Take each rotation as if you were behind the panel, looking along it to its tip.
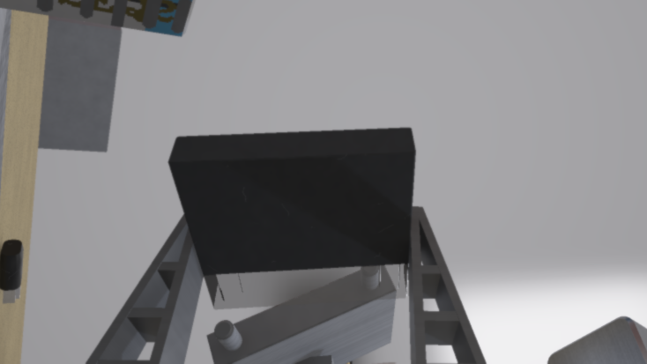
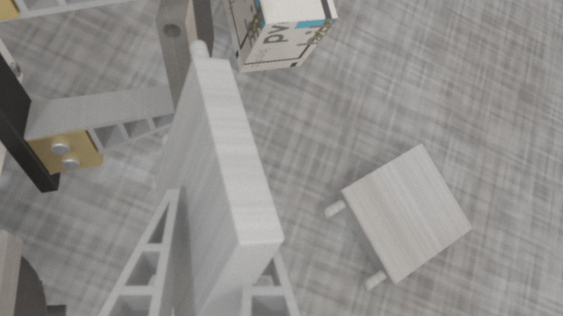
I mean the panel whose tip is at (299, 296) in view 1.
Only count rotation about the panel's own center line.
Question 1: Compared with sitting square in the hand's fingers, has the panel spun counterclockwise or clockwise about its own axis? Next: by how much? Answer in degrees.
clockwise, 20°
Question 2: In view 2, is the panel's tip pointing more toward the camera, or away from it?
away
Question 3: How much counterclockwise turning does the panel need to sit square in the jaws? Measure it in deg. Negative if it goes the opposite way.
20
